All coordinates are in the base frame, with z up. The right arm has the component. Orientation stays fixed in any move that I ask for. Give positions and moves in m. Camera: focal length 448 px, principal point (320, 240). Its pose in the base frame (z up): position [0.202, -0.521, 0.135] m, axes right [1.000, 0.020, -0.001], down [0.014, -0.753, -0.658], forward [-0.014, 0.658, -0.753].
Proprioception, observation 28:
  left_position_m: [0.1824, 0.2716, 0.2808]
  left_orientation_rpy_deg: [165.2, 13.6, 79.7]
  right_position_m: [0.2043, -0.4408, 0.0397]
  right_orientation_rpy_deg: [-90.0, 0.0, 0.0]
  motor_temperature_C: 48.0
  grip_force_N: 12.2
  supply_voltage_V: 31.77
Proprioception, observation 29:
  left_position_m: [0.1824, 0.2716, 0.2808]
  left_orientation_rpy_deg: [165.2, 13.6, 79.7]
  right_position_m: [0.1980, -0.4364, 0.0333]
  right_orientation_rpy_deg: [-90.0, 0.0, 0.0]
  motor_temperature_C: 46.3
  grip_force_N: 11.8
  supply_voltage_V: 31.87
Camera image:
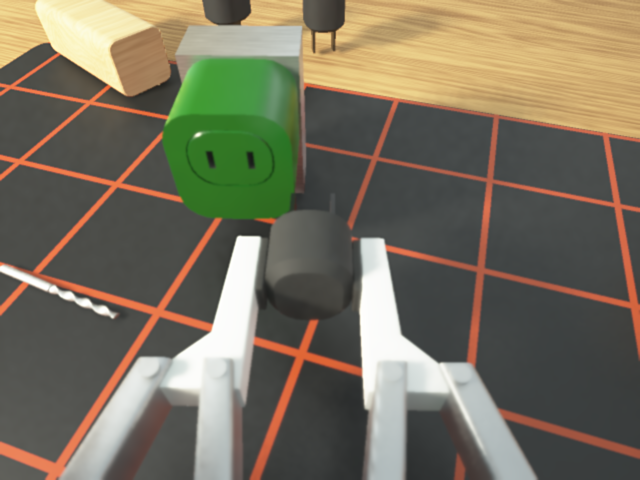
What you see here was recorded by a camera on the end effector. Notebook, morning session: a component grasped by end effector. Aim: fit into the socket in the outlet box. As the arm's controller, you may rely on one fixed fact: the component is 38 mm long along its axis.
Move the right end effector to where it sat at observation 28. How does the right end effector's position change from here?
[0.0063, -0.0044, 0.0064]
